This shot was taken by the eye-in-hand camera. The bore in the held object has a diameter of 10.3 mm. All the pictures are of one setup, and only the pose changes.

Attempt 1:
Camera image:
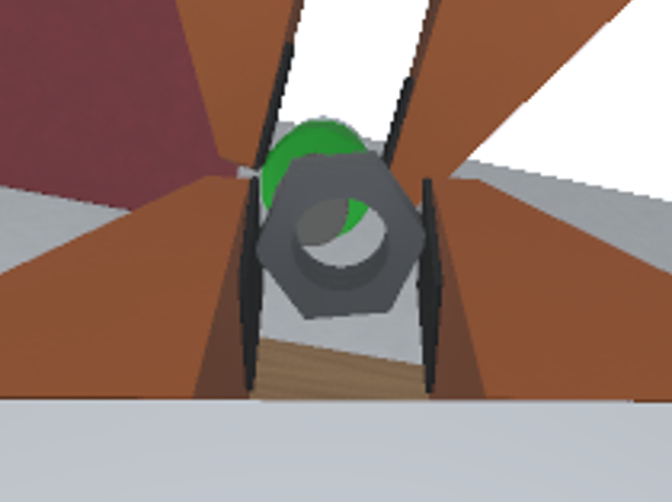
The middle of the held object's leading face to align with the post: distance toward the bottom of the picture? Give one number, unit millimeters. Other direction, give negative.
0.0
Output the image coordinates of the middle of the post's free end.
(309, 208)

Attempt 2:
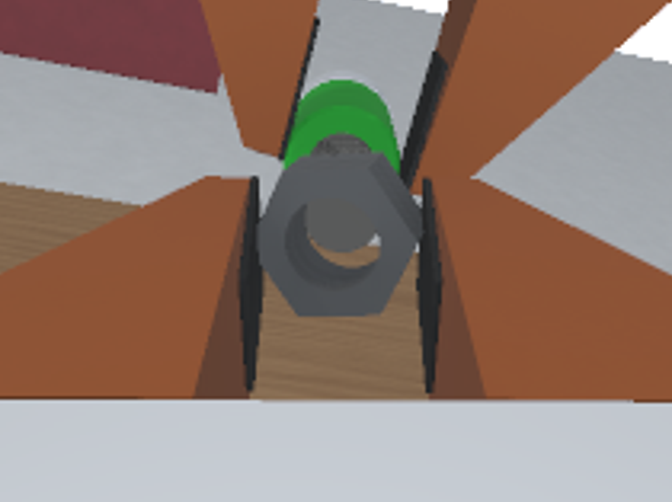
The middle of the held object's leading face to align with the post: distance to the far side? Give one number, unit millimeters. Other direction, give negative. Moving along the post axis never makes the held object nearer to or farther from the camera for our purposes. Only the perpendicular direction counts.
1.1
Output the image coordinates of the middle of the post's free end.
(341, 215)

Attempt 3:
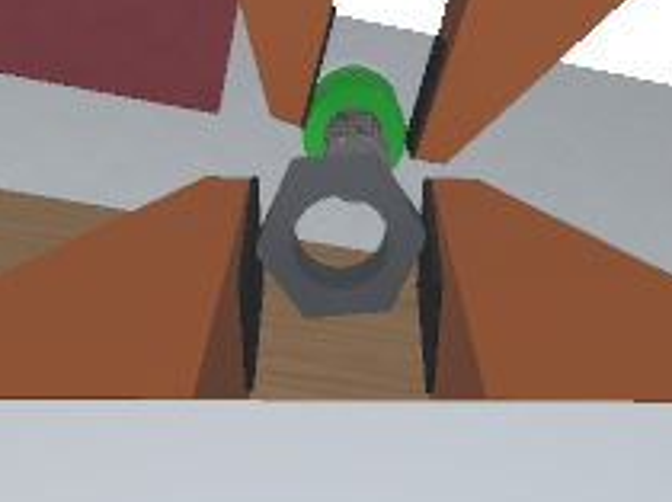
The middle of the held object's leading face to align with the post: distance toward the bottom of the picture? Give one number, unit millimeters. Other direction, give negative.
-0.1
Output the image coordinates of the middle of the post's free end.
(356, 170)

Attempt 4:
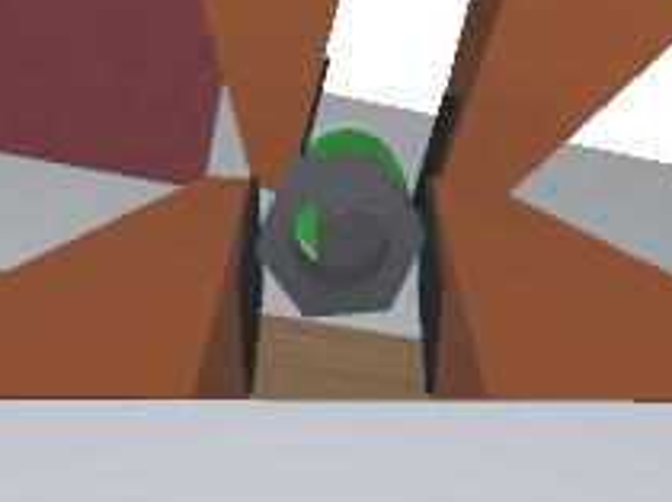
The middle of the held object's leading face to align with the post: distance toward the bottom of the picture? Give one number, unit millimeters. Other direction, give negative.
3.1
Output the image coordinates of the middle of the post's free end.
(356, 246)

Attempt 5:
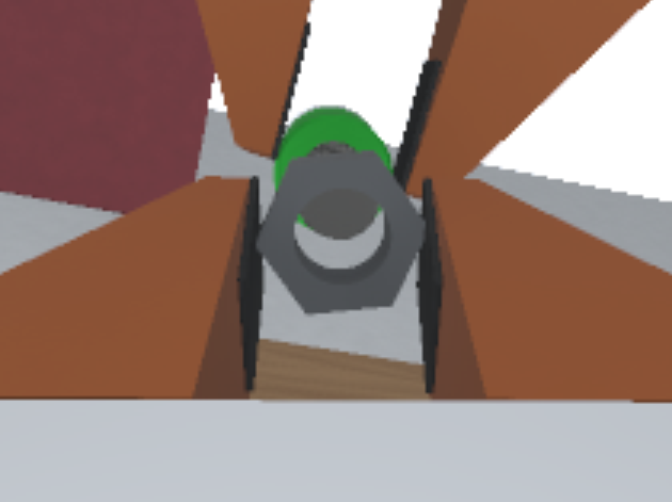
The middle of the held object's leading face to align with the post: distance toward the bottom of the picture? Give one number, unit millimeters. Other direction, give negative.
-2.2
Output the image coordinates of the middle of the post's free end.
(338, 199)
